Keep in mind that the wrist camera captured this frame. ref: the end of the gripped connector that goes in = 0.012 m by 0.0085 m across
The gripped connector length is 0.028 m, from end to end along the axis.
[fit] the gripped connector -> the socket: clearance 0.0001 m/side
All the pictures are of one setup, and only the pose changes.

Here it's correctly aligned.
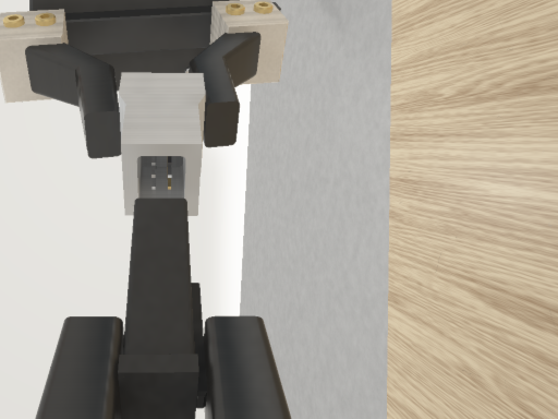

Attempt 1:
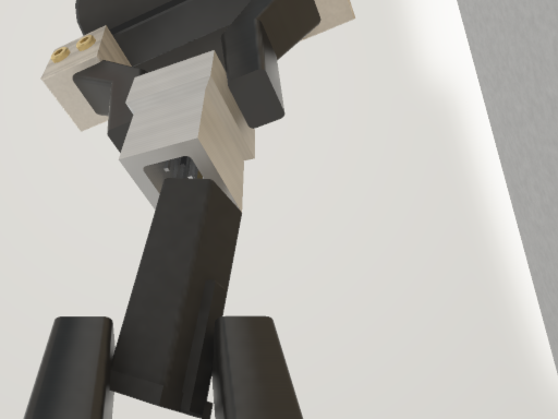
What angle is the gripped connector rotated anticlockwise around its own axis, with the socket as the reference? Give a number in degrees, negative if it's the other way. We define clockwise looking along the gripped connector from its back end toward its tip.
-2.2
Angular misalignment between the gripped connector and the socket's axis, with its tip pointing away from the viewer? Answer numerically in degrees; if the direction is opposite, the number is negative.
-20.4
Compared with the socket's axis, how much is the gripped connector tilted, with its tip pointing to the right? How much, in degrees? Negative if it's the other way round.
5.2
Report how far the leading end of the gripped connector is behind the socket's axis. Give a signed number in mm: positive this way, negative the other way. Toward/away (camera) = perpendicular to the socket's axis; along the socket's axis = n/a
-3.3

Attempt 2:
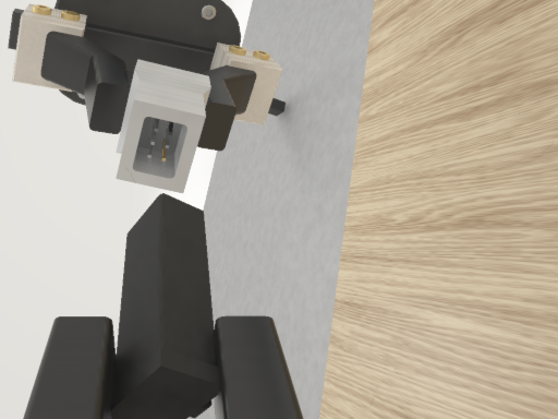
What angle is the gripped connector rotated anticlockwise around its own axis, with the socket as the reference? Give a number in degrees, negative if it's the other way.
-18.1
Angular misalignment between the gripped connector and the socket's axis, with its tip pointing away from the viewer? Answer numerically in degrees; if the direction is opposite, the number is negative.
-12.8
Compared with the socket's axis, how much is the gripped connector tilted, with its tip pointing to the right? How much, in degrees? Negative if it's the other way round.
-2.4
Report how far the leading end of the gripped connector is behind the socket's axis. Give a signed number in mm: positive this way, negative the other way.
4.9

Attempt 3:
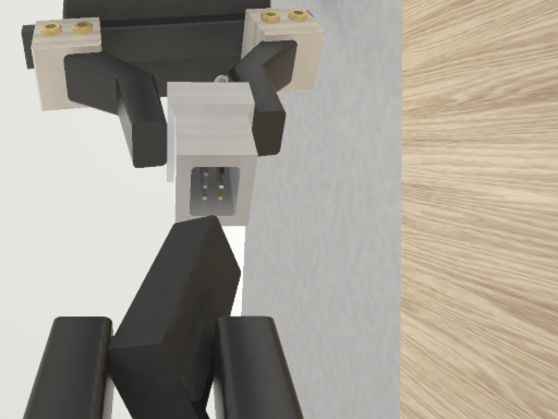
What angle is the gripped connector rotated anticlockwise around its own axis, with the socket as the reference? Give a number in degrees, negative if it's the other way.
27.0
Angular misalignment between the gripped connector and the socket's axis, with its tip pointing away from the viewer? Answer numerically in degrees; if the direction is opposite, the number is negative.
14.5
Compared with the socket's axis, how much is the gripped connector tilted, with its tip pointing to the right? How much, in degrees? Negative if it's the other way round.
16.7
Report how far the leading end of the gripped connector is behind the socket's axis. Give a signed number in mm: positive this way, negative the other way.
2.9

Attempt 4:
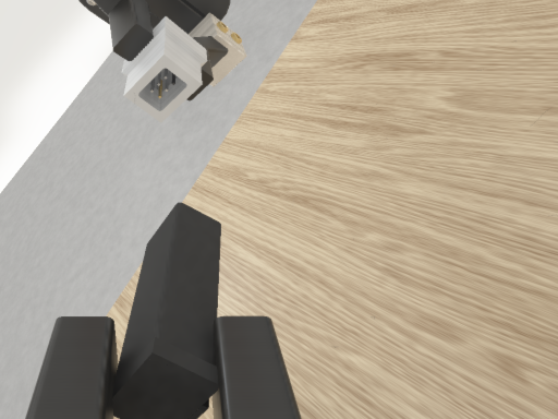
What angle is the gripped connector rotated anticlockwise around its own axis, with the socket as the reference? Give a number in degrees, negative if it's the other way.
12.8
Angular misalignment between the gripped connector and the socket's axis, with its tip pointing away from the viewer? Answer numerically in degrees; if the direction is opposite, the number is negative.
5.3
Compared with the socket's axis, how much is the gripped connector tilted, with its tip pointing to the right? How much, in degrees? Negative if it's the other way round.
6.3
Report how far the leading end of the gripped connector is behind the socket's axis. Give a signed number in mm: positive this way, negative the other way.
-7.5

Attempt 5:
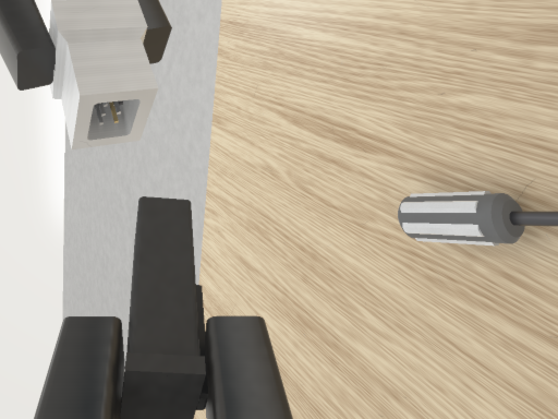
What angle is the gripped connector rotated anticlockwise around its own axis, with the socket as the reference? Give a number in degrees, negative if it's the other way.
4.6
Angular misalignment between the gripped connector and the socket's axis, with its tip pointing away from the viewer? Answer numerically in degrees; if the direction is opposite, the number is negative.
24.7
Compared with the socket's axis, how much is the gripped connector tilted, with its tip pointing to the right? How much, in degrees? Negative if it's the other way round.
13.6
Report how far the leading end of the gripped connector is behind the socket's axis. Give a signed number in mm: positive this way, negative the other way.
1.1

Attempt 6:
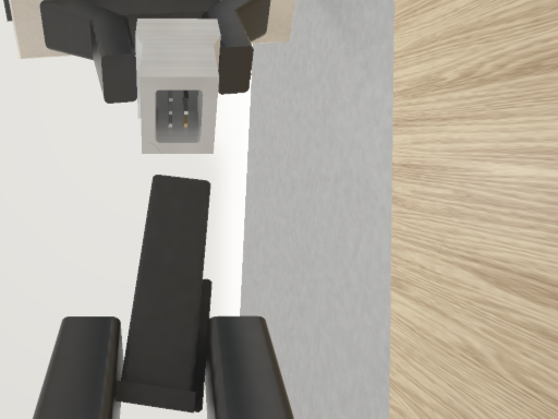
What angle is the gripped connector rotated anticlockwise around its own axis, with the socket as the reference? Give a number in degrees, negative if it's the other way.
-0.9
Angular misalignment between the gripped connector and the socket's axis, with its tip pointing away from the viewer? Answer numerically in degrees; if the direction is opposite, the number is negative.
-25.2
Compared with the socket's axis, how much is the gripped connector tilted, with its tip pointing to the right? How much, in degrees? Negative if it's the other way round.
8.6
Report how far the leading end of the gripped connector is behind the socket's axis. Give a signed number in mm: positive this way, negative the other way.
-0.1

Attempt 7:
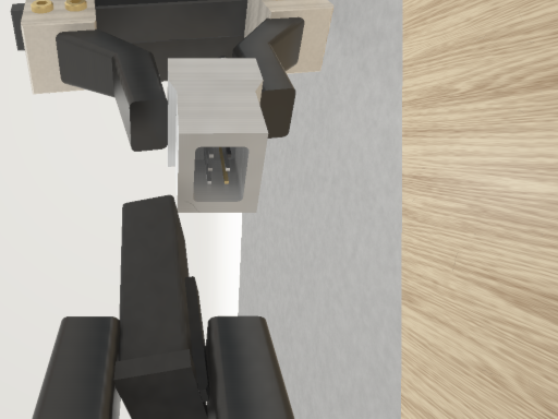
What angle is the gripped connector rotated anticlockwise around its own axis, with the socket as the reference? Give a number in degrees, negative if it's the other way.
11.4
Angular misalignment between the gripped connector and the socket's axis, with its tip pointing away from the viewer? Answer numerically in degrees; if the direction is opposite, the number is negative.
-0.3
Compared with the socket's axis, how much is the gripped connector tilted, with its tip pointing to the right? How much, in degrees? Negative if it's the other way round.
-2.7
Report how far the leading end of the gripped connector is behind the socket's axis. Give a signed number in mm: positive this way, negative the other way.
5.6
